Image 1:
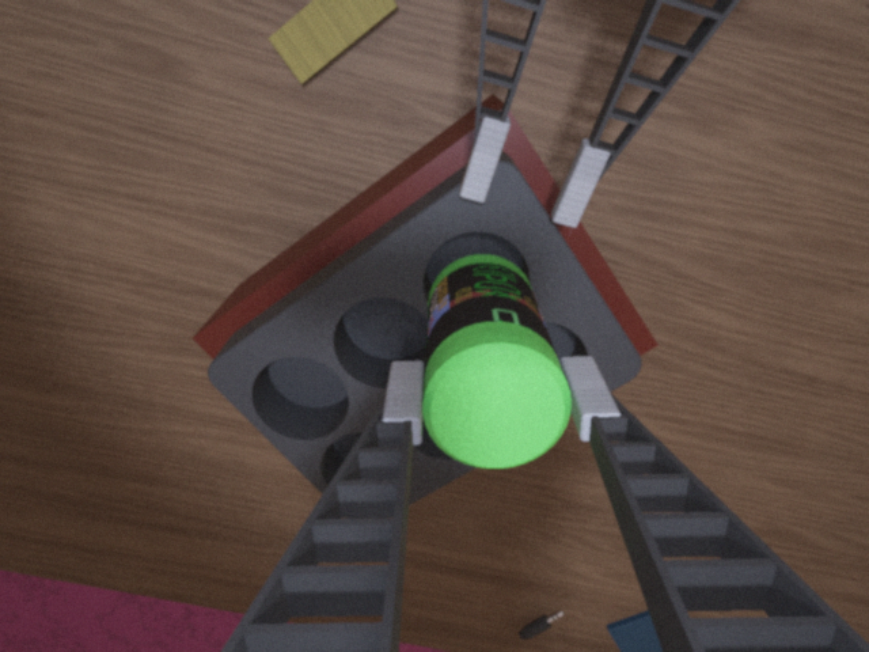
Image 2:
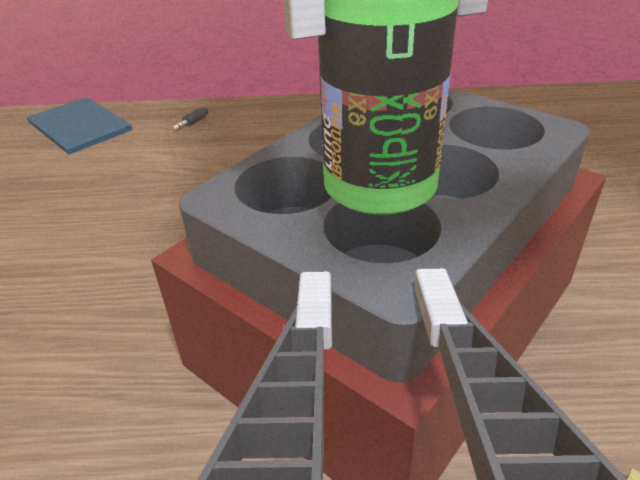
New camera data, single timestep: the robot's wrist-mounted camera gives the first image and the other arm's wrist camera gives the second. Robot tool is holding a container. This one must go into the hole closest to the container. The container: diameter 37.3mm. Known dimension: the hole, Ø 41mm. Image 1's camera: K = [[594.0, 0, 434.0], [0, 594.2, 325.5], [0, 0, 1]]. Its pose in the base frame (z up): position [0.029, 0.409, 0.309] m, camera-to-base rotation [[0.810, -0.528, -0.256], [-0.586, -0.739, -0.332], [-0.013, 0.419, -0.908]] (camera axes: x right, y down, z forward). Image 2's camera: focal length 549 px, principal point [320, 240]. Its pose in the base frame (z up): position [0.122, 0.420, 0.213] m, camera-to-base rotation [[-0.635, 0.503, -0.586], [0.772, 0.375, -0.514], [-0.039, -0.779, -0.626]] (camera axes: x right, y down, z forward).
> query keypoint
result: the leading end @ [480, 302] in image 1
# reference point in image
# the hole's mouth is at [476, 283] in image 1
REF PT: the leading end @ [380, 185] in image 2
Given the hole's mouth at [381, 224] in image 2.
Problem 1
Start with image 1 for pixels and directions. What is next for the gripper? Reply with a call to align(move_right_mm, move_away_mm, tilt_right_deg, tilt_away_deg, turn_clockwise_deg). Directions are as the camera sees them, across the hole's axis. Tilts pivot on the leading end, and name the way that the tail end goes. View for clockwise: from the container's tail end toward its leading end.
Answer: align(-0.5, -1.2, 0, 0, 0)
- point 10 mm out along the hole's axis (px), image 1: [478, 293]
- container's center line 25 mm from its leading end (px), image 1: [485, 332]
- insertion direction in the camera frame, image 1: [0.01, -0.42, 0.91]
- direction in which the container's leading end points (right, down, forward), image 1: [0.01, -0.42, 0.91]
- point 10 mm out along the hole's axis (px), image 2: [382, 201]
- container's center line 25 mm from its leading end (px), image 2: [382, 116]
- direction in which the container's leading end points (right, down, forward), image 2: [0.04, 0.78, 0.63]
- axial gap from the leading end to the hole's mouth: 15.8 mm
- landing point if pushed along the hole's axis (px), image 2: [378, 223]
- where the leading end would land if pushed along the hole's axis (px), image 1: [478, 286]
